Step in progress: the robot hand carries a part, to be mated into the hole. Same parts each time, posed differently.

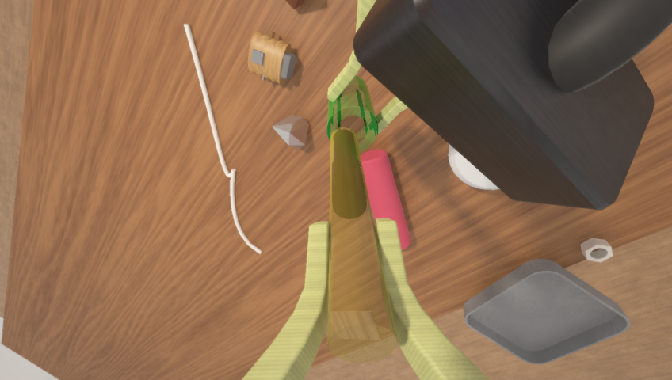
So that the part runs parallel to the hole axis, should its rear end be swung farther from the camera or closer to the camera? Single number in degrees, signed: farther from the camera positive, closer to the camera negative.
6
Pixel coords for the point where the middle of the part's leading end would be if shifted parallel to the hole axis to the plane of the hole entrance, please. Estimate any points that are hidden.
(343, 131)

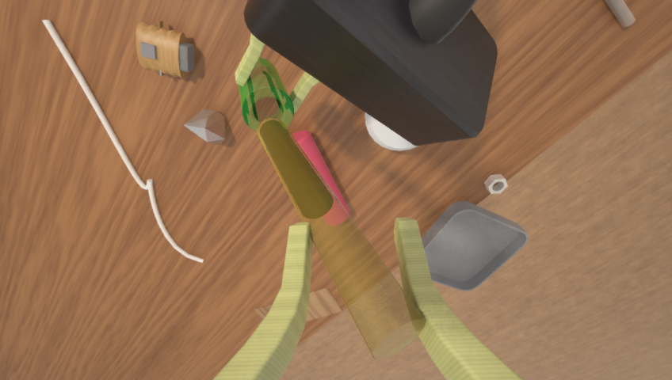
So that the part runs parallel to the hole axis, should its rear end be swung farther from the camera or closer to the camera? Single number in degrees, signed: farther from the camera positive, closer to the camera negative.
0
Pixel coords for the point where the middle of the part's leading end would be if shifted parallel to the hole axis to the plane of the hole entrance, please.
(265, 110)

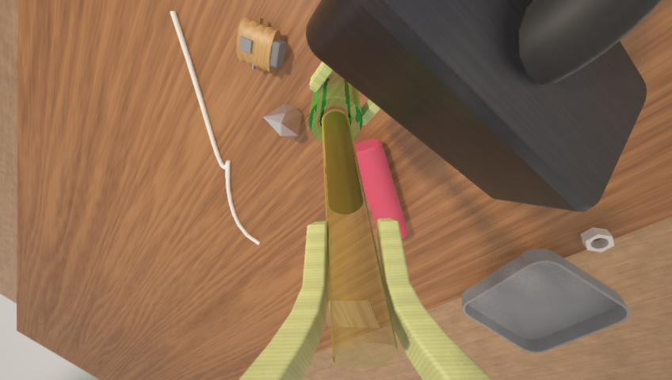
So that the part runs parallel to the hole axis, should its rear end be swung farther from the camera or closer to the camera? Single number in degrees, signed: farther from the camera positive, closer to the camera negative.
0
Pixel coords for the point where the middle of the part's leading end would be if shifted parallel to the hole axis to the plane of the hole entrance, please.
(335, 116)

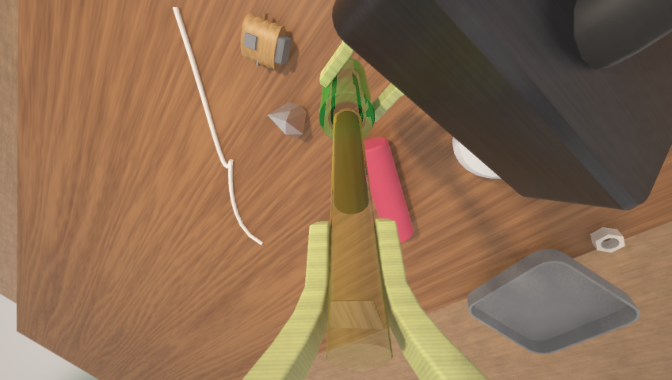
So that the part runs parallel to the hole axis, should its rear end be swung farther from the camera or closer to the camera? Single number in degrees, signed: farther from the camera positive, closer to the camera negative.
0
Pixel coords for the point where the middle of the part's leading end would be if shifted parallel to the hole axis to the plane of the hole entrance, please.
(347, 119)

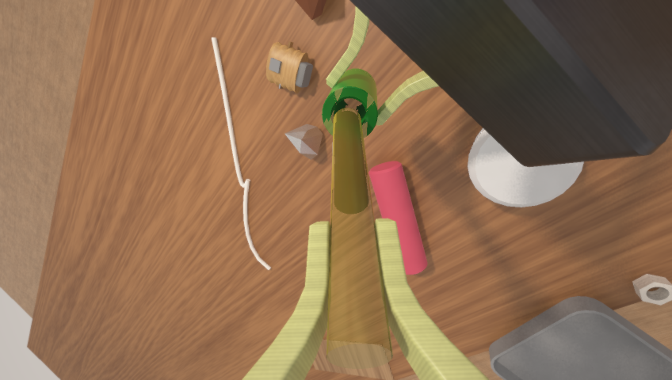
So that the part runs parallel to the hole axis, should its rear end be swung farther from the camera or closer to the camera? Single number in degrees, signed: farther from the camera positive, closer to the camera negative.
-7
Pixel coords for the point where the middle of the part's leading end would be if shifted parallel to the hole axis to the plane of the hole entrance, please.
(347, 119)

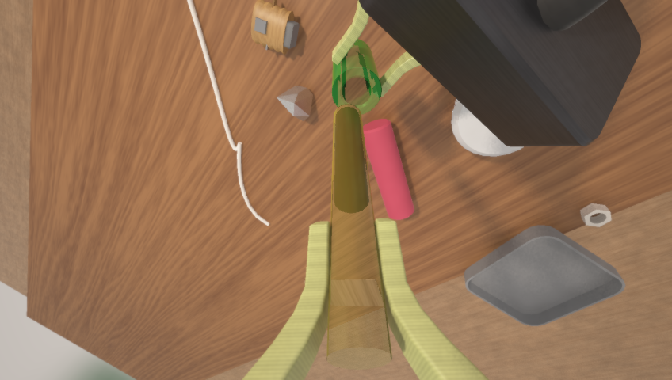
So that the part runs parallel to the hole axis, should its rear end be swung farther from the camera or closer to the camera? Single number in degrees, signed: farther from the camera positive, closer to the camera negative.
0
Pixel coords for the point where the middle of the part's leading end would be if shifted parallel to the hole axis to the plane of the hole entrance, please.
(346, 94)

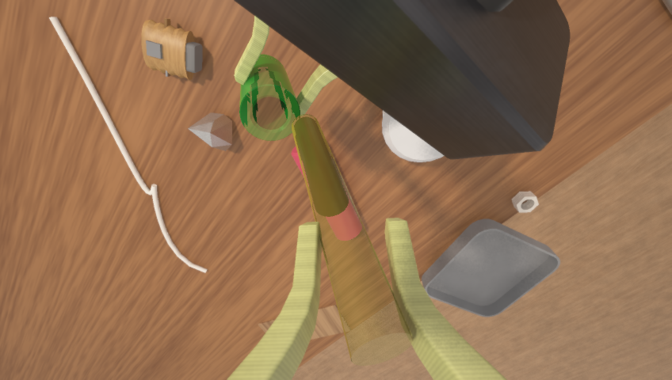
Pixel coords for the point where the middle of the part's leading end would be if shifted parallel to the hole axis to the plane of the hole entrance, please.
(305, 126)

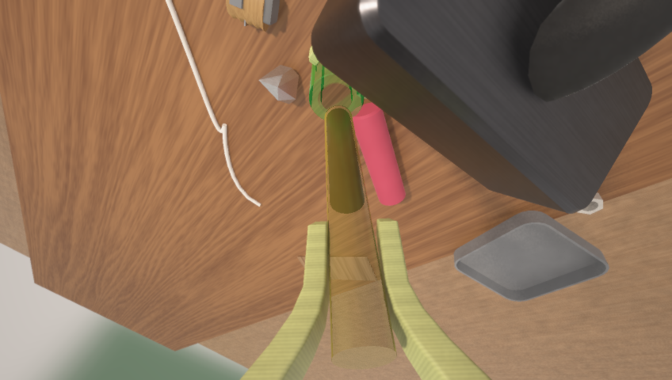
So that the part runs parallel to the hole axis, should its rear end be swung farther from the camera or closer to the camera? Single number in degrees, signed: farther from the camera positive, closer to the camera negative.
8
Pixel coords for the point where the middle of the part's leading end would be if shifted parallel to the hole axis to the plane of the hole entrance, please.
(337, 106)
